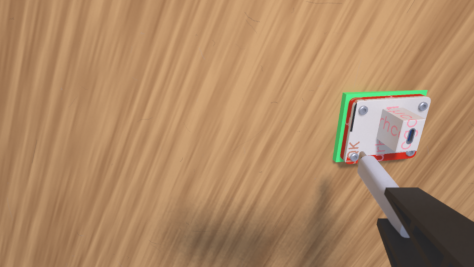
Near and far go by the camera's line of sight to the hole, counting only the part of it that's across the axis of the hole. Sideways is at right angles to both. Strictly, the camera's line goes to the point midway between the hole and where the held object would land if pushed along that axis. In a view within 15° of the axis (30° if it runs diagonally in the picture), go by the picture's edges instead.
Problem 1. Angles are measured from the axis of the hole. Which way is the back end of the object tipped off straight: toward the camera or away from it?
The back end is tipped toward the camera.
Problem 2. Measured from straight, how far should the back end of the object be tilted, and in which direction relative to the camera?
8°, away from the camera
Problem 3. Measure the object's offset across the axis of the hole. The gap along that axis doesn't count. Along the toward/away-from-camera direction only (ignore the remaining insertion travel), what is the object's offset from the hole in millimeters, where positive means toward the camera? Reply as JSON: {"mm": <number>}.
{"mm": 29.8}
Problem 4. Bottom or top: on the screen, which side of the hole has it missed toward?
bottom
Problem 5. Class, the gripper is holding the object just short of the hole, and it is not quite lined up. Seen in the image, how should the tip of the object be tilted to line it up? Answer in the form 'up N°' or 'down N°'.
down 6°
